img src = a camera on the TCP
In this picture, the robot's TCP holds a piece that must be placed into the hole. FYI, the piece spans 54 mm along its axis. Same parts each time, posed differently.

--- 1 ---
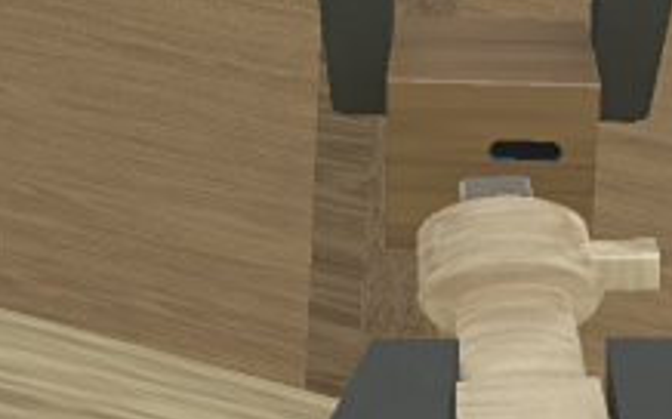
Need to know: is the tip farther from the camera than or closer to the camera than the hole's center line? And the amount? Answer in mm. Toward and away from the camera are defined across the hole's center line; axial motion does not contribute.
1 mm closer

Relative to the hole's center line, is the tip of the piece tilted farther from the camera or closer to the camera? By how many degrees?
1° farther

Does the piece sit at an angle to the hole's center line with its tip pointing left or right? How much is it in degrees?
2° left

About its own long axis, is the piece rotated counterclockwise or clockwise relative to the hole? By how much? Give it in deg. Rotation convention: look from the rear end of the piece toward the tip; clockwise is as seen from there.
3° counterclockwise

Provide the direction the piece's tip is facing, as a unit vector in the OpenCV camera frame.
[-0.04, -0.33, 0.94]

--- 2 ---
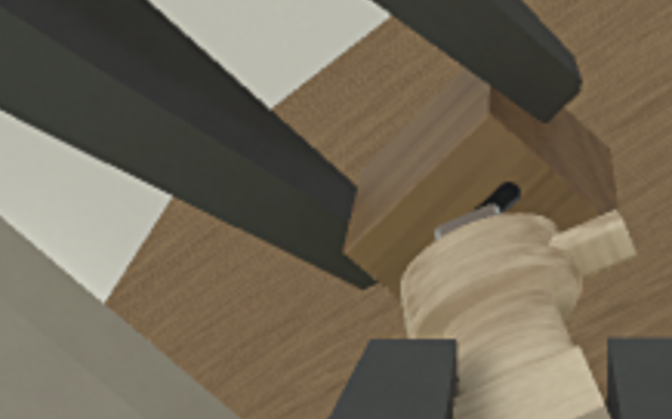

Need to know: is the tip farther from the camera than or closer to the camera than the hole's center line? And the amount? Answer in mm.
2 mm closer

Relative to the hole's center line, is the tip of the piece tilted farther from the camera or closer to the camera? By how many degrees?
8° farther

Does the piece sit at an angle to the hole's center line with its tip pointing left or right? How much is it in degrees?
7° left

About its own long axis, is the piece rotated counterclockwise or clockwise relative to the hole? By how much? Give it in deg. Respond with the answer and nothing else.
24° clockwise

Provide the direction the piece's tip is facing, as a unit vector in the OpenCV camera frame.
[-0.10, -0.23, 0.97]

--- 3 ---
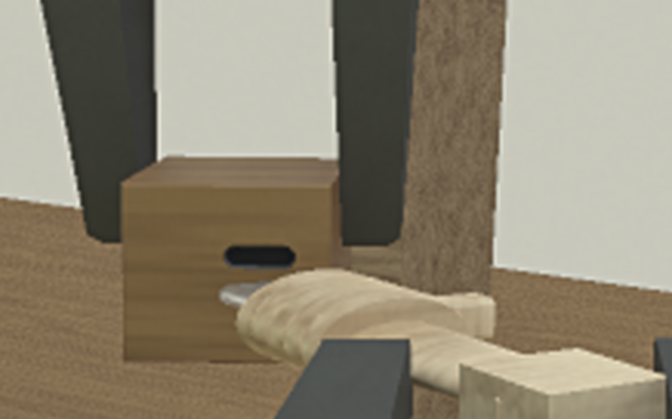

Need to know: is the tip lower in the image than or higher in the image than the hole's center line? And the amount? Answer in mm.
0 mm

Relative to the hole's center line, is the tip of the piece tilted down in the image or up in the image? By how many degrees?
1° down

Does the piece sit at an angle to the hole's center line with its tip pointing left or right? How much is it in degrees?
35° left

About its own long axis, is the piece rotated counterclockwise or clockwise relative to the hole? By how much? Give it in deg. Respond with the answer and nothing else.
1° clockwise

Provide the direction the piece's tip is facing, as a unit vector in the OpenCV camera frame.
[-0.55, -0.07, 0.83]

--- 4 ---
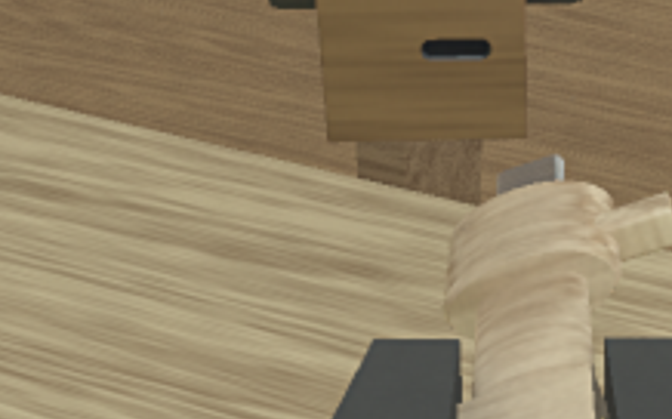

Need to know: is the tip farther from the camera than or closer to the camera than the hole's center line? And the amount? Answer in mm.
4 mm farther

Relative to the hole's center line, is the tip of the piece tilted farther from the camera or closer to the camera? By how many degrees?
9° farther

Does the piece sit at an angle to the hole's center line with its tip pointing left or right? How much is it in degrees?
1° right

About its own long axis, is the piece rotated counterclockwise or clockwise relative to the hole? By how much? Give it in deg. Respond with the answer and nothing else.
19° counterclockwise

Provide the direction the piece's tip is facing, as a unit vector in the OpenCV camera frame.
[0.02, -0.36, 0.93]
